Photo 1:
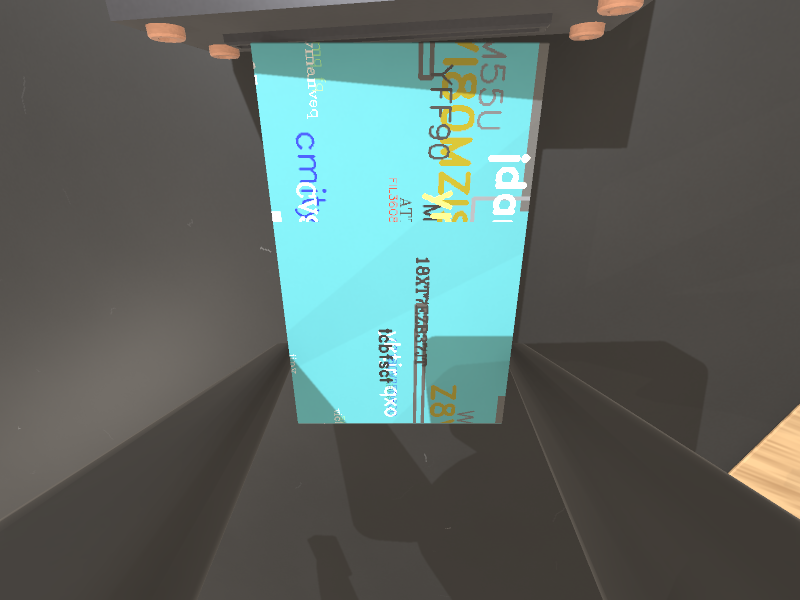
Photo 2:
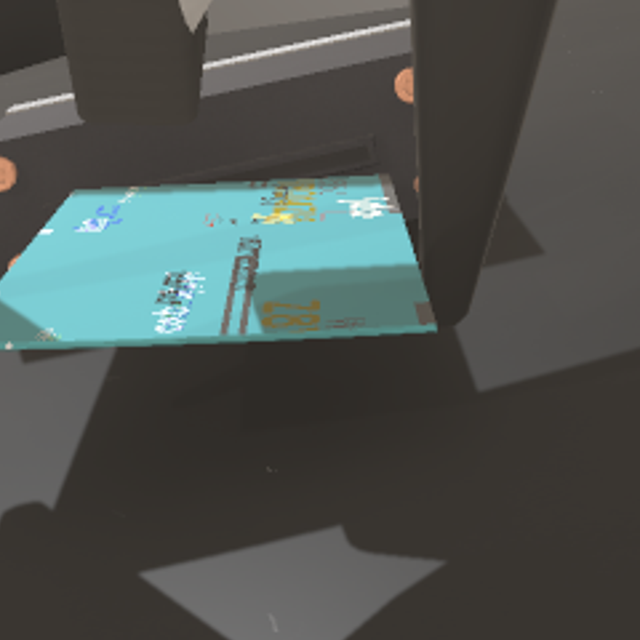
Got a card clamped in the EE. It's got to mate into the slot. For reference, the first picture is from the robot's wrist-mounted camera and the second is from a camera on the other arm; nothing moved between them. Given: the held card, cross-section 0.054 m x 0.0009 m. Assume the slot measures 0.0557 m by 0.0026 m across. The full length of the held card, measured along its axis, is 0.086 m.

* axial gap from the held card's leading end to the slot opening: 0.7 mm
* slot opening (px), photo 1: (380, 39)
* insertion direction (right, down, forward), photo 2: [-0.05, -0.14, 0.99]
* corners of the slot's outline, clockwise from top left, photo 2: (52, 212), (368, 144), (371, 159), (56, 226)
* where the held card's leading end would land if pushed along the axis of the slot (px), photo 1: (399, 38)

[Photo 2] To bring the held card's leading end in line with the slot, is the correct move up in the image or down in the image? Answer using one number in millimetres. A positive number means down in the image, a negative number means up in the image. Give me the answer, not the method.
+0.4

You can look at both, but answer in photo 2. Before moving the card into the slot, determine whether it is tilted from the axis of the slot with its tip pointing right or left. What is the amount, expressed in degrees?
right, 1°
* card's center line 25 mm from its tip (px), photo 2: (222, 217)
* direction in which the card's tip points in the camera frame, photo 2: [-0.03, -0.14, 0.99]
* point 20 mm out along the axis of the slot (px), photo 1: (384, 156)
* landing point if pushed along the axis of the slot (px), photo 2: (231, 184)
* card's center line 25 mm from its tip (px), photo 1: (400, 185)

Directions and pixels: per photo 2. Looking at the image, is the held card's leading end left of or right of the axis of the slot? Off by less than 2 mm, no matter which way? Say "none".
right
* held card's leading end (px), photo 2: (230, 184)
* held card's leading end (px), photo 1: (400, 42)

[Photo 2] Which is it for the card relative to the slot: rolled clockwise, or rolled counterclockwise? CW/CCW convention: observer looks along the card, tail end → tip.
clockwise

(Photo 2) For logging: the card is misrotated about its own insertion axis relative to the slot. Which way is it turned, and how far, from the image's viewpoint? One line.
clockwise 9 degrees
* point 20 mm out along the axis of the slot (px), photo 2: (203, 212)
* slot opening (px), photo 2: (210, 186)
